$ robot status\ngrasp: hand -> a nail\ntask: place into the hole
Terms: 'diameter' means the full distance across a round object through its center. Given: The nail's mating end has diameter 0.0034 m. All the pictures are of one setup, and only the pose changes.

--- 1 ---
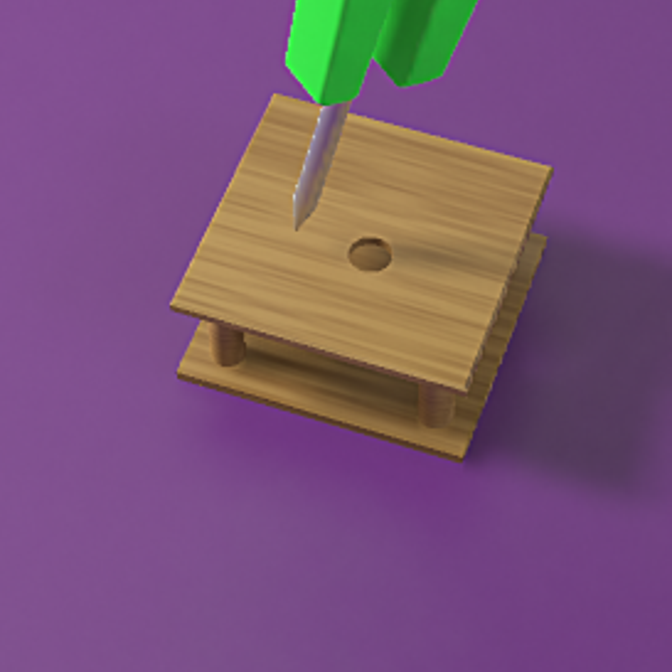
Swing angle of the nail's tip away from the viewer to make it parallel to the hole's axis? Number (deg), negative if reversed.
9

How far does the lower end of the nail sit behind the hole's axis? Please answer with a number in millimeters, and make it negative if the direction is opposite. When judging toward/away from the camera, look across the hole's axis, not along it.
2
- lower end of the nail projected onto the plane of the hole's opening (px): [296, 243]
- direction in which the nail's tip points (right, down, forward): [-0.22, 0.73, 0.65]
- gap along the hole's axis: 3 mm

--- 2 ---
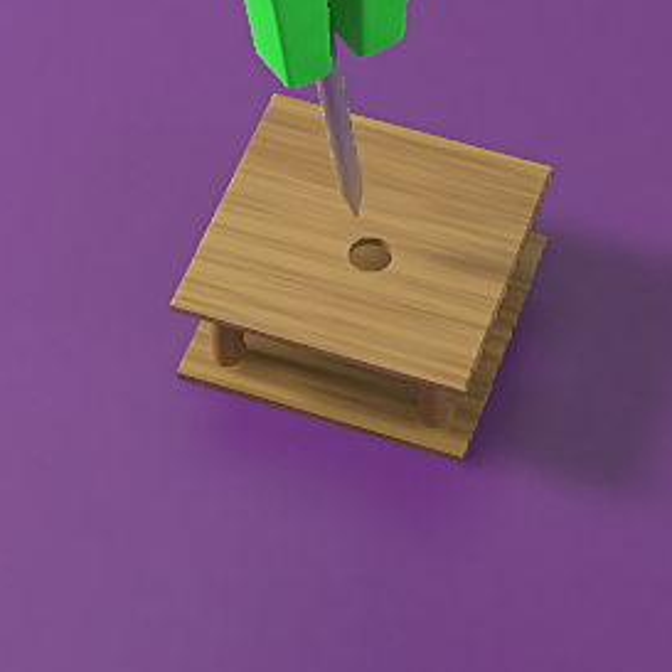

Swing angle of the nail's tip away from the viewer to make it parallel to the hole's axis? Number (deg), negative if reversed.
10

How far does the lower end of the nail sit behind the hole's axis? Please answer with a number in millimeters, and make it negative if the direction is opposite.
1
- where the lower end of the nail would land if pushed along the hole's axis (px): [356, 247]
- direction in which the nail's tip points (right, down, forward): [0.17, 0.76, 0.63]
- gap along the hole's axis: 7 mm

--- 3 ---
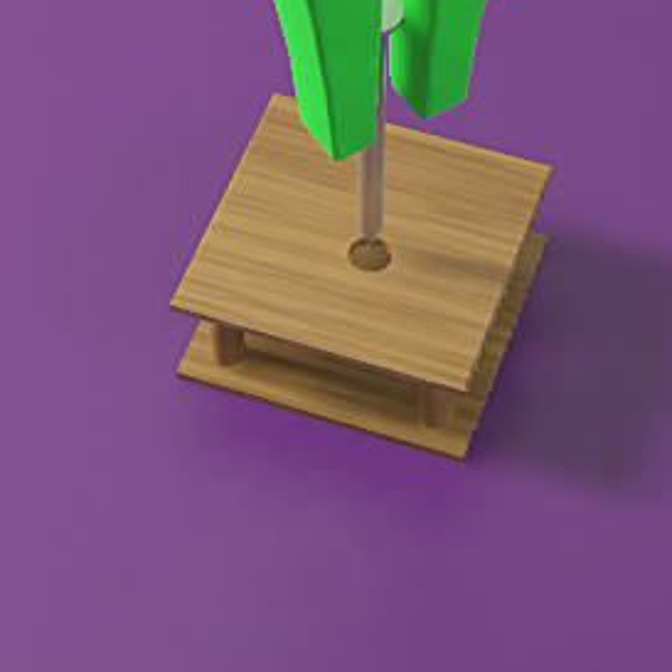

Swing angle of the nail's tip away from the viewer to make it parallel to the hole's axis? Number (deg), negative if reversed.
0

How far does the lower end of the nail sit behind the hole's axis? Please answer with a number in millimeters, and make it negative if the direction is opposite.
0
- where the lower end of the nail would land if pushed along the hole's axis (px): [370, 254]
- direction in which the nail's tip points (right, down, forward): [0.03, 0.64, 0.77]
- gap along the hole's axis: 2 mm

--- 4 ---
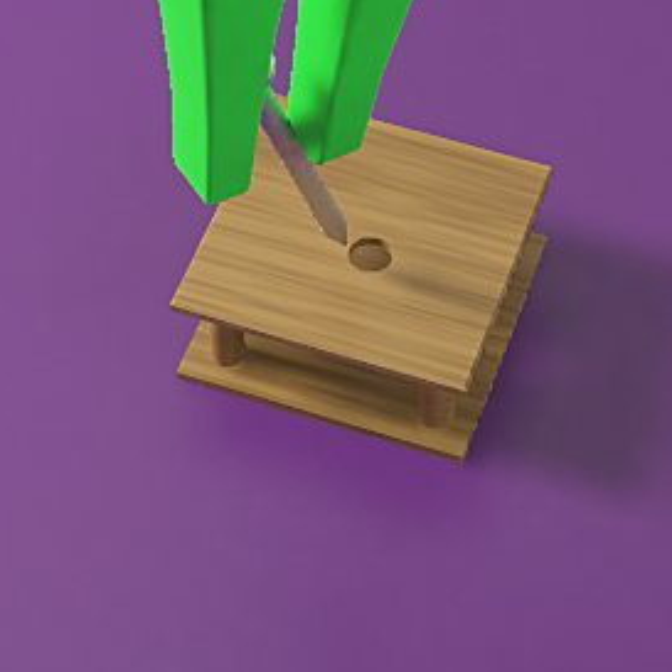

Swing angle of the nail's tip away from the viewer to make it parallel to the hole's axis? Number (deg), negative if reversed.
-10

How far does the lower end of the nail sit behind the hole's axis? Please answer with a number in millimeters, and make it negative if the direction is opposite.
-1
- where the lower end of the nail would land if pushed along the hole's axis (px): [344, 259]
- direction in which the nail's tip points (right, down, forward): [0.29, 0.48, 0.83]
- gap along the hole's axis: 3 mm

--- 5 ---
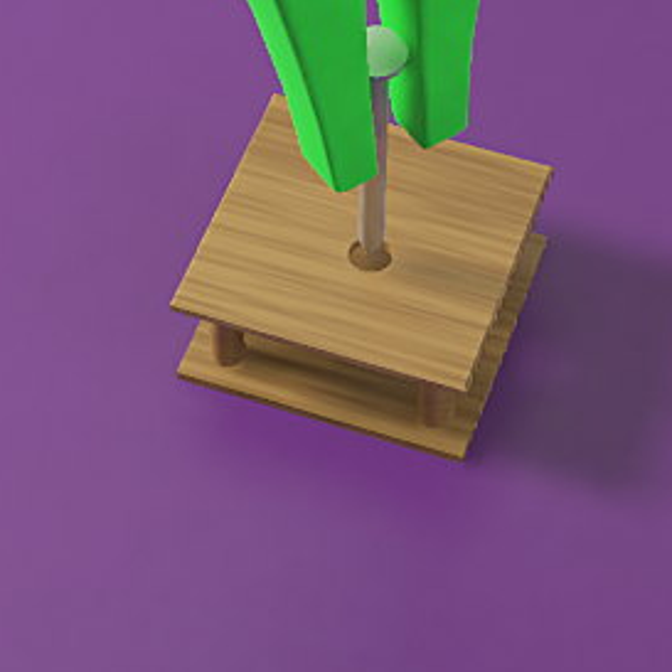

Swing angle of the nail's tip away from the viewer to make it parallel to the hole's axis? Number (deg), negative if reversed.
-5

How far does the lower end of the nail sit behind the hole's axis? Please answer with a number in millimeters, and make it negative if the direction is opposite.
-1
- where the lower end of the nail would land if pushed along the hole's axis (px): [370, 258]
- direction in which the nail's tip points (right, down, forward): [0.03, 0.56, 0.83]
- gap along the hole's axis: 0 mm
